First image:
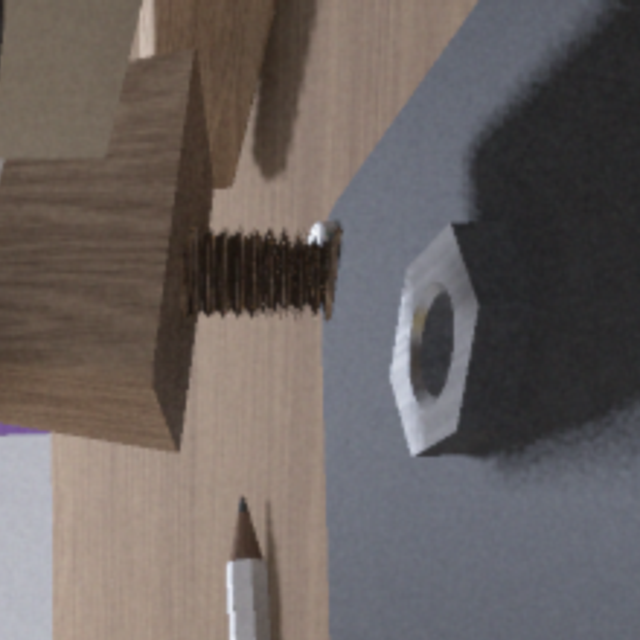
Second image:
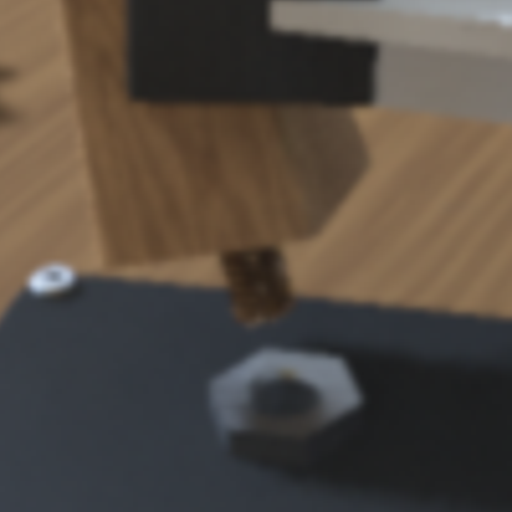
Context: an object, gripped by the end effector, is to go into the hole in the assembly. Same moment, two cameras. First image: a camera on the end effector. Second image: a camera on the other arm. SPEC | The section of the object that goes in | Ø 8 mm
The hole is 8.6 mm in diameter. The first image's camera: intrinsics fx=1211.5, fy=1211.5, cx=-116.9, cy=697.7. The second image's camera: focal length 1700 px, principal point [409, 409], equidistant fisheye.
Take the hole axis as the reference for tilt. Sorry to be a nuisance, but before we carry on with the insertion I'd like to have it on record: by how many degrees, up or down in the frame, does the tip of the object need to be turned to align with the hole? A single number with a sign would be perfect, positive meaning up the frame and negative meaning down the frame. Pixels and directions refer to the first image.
+4°
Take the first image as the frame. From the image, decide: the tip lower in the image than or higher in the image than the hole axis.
higher
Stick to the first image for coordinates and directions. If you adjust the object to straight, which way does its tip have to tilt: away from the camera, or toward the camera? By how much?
Away from the camera, 16 degrees
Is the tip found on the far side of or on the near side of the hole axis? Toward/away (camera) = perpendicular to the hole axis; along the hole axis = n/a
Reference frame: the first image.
far side
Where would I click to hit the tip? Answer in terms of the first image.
[337, 274]
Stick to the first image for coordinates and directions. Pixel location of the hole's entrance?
[430, 345]
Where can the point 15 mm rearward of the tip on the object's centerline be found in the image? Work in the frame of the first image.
[162, 272]
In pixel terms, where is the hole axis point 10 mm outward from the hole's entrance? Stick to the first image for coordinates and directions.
[307, 350]
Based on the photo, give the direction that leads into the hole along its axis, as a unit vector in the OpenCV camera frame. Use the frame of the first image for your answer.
[1.00, -0.02, -0.07]
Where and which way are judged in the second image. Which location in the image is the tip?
[266, 311]
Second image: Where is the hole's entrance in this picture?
[284, 392]
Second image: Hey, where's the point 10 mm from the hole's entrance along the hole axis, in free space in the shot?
[280, 322]
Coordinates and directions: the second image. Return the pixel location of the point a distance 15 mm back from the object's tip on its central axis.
[235, 197]
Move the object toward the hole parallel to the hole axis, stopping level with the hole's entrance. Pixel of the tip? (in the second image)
[269, 353]
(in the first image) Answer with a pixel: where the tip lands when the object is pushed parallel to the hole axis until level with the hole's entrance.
[409, 271]
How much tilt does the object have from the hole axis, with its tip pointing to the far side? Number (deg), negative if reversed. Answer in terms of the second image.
-13
